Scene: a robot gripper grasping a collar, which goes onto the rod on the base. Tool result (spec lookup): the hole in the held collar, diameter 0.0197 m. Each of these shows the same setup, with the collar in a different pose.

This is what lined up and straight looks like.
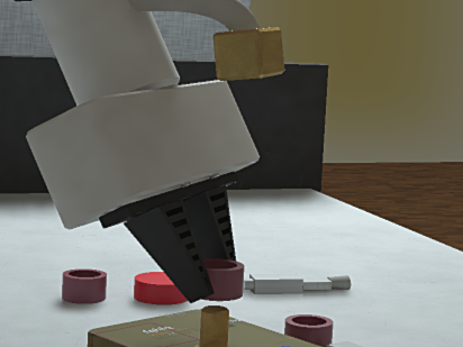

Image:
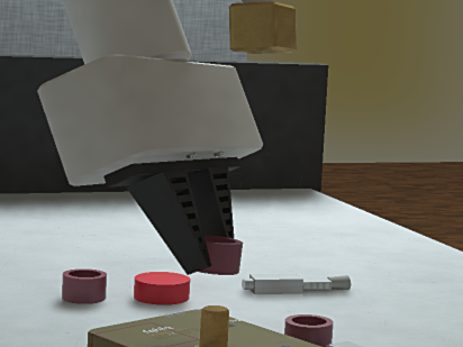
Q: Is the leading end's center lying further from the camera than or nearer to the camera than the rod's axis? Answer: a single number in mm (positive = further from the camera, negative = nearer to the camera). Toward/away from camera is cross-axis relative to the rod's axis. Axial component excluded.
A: 1

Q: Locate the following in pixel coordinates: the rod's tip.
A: (215,308)

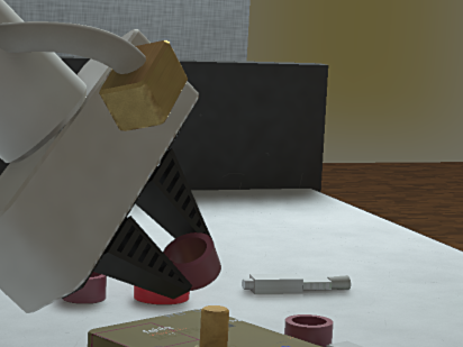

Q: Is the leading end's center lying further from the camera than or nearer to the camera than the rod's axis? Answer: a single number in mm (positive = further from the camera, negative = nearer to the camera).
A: 6

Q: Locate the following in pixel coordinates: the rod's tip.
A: (215,308)

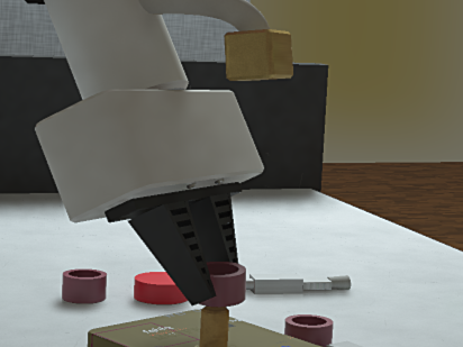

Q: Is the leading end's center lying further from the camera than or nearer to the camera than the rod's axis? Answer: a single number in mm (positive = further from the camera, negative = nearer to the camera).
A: -2

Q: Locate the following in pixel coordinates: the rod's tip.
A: (215,308)

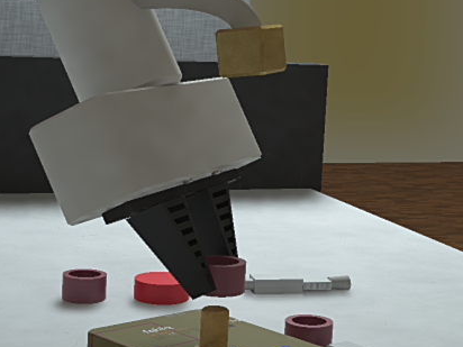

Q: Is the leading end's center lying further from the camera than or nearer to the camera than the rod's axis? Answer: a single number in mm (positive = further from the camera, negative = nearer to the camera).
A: 3

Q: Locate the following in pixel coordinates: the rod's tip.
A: (215,308)

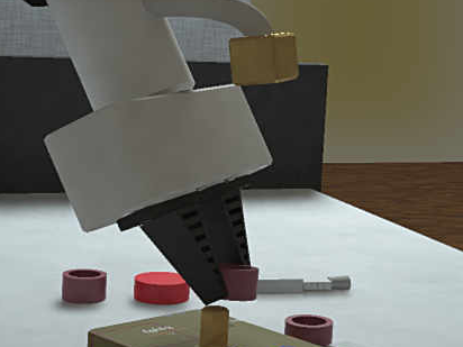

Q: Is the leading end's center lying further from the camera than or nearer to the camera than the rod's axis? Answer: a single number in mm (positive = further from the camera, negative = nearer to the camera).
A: 7

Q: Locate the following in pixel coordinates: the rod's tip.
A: (215,308)

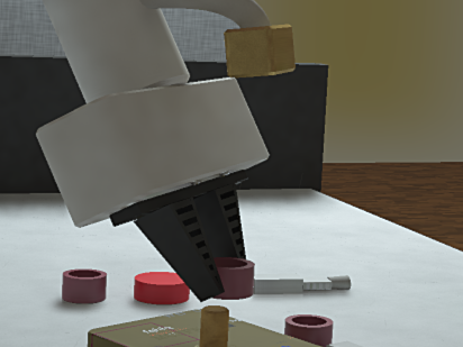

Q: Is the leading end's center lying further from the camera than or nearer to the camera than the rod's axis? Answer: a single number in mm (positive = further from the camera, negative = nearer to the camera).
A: -4

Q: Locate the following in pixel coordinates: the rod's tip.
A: (215,308)
